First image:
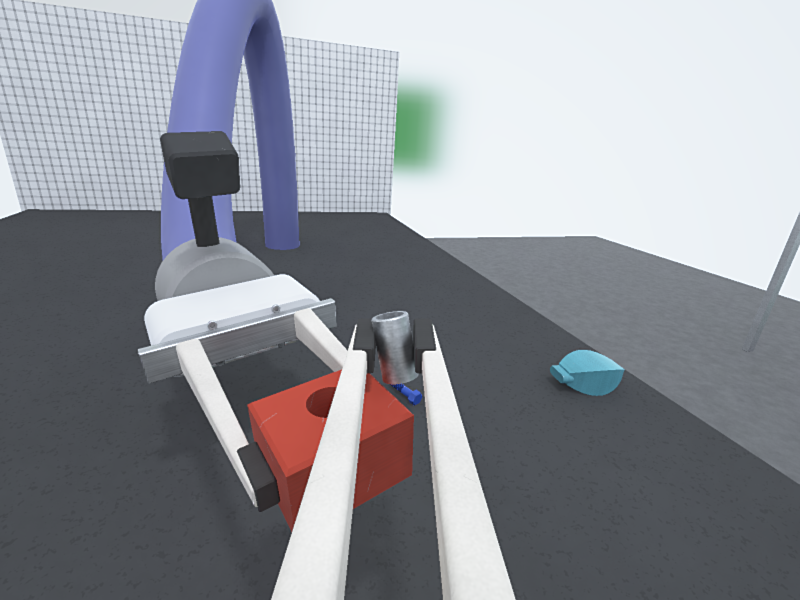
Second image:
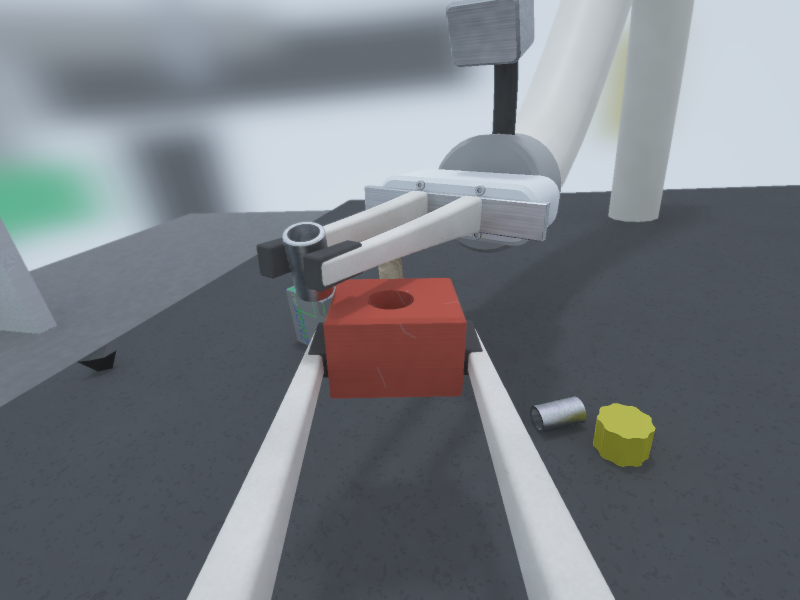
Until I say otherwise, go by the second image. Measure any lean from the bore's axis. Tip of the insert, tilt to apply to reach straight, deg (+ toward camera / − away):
19°
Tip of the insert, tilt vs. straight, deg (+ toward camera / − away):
-19°
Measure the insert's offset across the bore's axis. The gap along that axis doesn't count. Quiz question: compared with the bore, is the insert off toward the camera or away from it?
Away from it
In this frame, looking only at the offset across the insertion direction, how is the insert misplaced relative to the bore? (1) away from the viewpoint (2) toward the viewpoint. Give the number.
1
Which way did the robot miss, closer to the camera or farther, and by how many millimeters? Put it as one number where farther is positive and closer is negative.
+7.8 mm
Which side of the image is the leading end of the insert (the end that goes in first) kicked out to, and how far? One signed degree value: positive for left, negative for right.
-3°
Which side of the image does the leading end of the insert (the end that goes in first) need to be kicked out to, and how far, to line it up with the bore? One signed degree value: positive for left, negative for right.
3°
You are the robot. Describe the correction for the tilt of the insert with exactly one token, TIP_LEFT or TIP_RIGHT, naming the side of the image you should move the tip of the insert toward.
TIP_LEFT
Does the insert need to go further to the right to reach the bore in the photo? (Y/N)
Y
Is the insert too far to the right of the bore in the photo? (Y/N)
N
